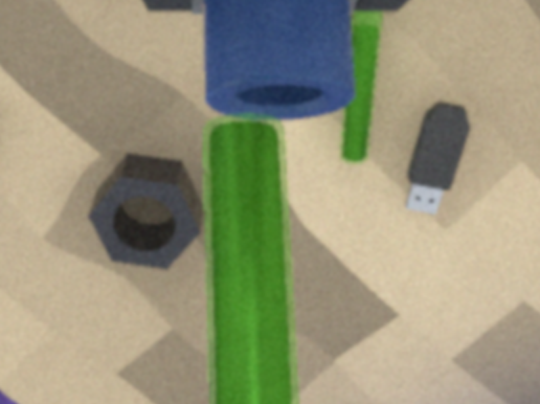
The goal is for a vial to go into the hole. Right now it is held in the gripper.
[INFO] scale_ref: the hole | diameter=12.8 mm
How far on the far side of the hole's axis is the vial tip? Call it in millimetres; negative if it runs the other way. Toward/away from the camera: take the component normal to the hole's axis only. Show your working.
Tip at (243, 123), hole at (279, 101)
Gap along the axis ≈ 6.4 mm
Pushed straight in, it lands at (241, 77)
Its miss has a component of 24.8 px nearer to the camera
Scale that way ≈ 2.16 px/mm
Offset = 24.8 / 2.16 = 11.5 mm
Answer: -11.5

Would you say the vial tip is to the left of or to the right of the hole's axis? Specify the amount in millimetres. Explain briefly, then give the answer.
Tip at (243, 123), hole at (279, 101)
Gap along the axis ≈ 6.4 mm
Pushed straight in, it lands at (241, 77)
Its miss has a component of 36.8 px to the left
Scale that way ≈ 7.14 px/mm
Offset = 36.8 / 7.14 = 5.2 mm
Answer: 5.2 mm left

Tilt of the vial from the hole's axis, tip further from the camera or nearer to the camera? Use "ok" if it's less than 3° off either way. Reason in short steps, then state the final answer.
If it were straight, the vial would be seen about 74° from end-on
It's seen about 75° from end-on
Its rear end leans 75 - 74 = 1° further from the camera, so its tip points nearer to the camera
Answer: ok

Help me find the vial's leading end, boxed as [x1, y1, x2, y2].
[206, 113, 279, 132]

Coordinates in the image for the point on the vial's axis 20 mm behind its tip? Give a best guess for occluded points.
(249, 276)

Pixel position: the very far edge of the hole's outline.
(279, 113)

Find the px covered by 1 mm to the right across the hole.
6.9

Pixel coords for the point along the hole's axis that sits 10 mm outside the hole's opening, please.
(282, 168)

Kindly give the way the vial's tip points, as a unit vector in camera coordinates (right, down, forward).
[-0.01, -0.95, 0.32]

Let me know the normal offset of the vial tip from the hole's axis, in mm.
12.6
